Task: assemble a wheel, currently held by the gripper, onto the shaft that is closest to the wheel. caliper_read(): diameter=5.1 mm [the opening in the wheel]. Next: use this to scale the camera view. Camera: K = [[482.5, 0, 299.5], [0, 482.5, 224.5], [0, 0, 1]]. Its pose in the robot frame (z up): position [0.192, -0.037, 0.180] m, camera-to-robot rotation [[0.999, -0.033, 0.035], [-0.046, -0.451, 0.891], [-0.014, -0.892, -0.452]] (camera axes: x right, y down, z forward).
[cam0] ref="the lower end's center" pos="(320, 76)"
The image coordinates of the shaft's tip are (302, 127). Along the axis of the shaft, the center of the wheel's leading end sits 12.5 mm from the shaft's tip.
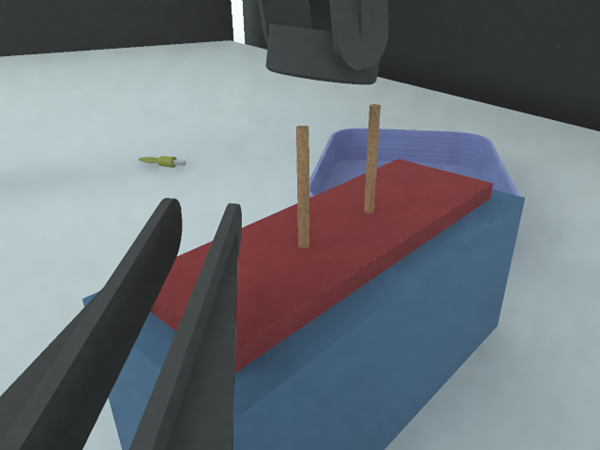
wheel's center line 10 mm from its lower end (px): (325, 38)
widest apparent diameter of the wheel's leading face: 111 px
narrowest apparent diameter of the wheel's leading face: 9 px
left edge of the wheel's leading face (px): (265, 69)
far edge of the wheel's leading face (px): (319, 72)
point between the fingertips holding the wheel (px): (324, 60)
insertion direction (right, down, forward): [0.01, 0.89, 0.45]
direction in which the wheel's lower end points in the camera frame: [-0.12, 0.92, 0.37]
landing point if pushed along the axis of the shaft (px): (320, 119)
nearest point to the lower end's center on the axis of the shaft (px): (302, 81)
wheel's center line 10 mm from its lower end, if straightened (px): (320, 38)
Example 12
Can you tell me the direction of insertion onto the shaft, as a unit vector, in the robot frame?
[0.00, 0.00, -1.00]
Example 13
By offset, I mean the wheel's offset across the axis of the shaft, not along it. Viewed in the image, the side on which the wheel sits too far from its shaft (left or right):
Right
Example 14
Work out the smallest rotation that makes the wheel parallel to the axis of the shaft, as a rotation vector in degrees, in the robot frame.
[5, -8, 0]
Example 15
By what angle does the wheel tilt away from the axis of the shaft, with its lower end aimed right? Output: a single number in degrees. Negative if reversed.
-8
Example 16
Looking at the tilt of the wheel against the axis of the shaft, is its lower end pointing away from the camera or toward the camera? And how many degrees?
5° toward
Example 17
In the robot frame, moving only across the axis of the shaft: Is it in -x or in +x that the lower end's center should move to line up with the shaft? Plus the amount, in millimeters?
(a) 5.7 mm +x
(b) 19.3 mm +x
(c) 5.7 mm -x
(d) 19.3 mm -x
c
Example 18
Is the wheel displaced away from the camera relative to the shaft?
Yes
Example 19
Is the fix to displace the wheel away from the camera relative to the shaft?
No
